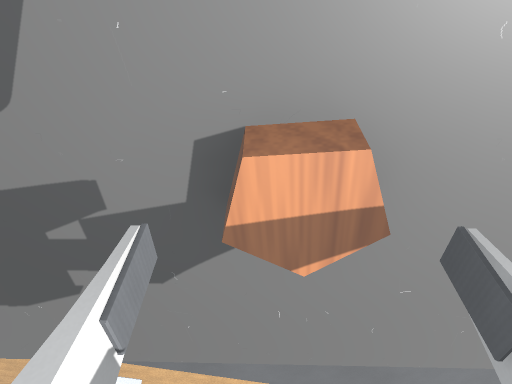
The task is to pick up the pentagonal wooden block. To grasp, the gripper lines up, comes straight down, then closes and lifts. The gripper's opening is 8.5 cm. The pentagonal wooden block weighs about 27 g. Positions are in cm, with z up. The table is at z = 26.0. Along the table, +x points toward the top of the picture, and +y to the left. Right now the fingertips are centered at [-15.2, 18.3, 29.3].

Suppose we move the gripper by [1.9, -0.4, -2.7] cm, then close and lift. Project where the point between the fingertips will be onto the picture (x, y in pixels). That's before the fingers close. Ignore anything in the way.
[308, 138]

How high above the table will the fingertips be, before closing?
0.6 cm

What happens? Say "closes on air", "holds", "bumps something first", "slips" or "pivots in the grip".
holds
